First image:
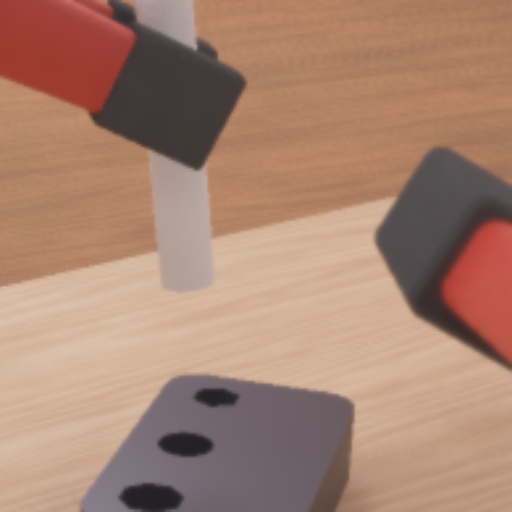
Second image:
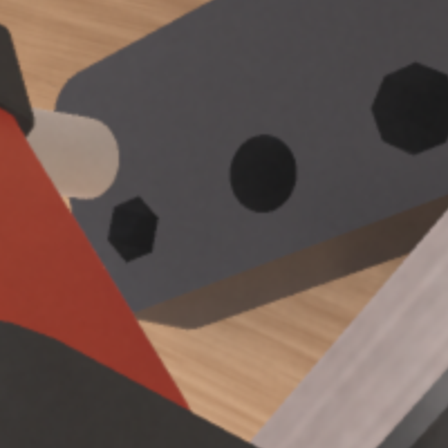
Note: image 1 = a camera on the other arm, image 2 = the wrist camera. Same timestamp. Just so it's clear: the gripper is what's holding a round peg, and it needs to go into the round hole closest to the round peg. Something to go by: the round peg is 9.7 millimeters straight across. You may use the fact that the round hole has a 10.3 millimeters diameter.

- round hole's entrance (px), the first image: (185, 444)
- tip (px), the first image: (187, 282)
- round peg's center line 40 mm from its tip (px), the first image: (169, 62)
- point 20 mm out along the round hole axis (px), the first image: (190, 342)
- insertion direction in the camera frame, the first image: [-0.01, 0.92, 0.39]
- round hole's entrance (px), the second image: (262, 173)
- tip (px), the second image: (85, 158)
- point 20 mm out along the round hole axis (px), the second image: (163, 142)
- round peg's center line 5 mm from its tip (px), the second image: (59, 154)
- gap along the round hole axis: 29.5 mm
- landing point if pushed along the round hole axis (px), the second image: (237, 201)
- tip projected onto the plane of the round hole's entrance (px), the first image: (181, 432)

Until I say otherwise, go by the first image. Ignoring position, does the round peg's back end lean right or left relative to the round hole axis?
left

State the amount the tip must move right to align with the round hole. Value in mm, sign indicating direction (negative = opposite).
+1.0

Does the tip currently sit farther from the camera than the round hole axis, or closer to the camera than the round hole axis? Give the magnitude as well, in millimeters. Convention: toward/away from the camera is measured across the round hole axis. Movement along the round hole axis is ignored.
farther, 5.1 mm
